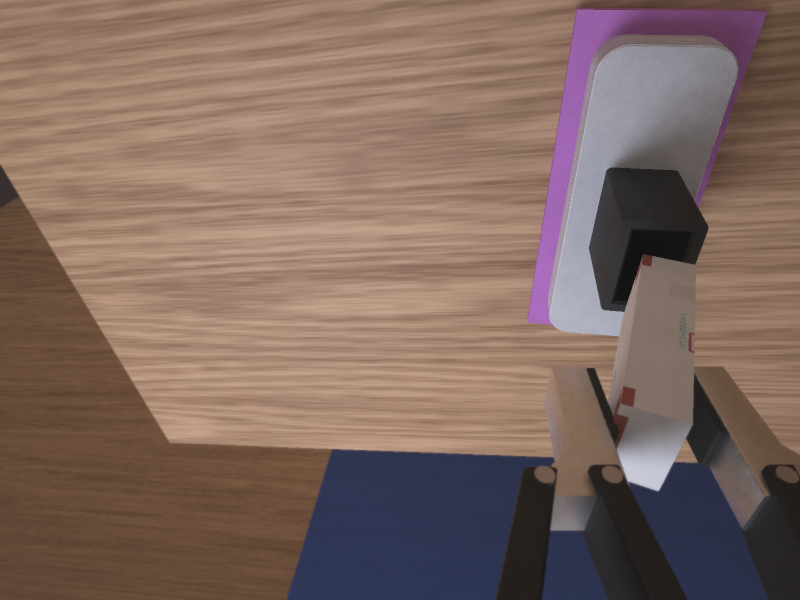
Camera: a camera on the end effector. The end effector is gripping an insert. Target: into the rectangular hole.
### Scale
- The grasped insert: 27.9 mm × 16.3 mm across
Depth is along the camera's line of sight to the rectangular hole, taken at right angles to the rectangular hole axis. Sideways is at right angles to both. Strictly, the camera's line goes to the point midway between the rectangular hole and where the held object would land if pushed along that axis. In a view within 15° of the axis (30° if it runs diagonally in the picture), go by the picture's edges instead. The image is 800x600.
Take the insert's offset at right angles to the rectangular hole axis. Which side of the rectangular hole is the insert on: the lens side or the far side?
the far side
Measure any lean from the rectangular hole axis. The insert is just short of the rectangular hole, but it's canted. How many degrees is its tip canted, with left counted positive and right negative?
-13°
